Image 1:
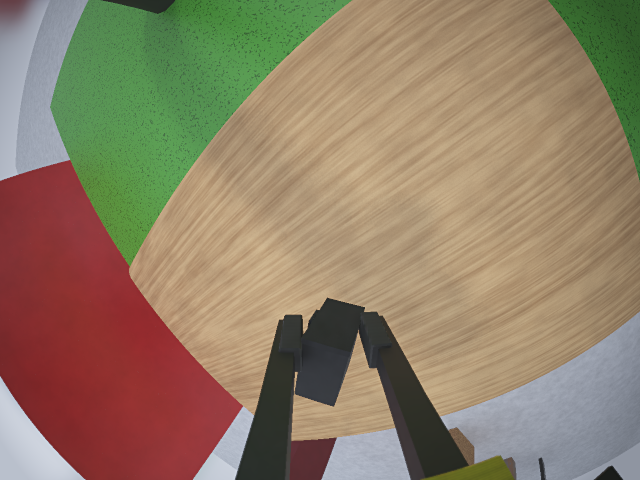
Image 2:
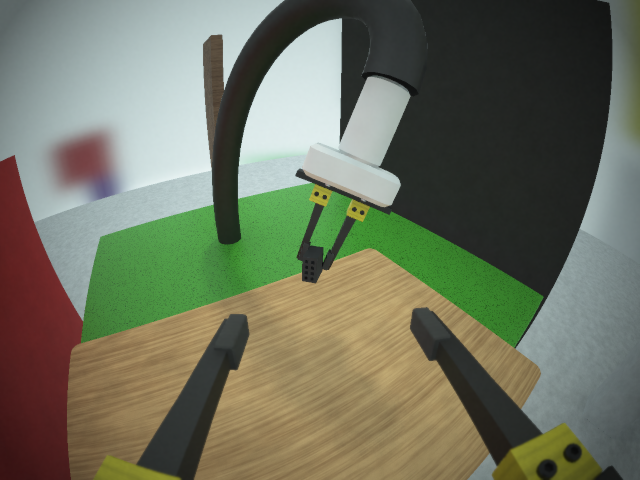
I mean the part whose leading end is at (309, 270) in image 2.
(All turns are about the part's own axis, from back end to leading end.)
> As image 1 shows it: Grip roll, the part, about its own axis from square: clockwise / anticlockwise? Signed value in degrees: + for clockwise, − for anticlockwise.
19

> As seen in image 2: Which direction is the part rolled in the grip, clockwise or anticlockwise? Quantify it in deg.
Anticlockwise, 19°

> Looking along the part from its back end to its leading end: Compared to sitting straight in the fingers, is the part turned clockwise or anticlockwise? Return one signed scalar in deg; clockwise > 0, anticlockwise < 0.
19

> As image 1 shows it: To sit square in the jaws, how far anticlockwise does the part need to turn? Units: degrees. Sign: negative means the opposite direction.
19
